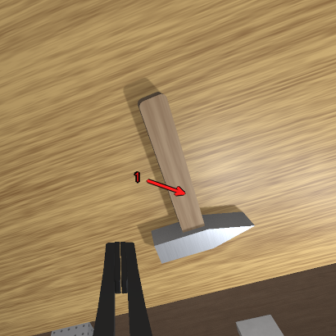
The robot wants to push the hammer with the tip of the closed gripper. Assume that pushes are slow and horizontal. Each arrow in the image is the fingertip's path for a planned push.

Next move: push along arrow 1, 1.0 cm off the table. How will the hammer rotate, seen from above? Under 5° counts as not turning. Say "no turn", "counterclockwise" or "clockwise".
clockwise

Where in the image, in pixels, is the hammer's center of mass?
(190, 230)

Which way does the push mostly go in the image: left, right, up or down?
right

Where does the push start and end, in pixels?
From (148, 180) to (183, 193)
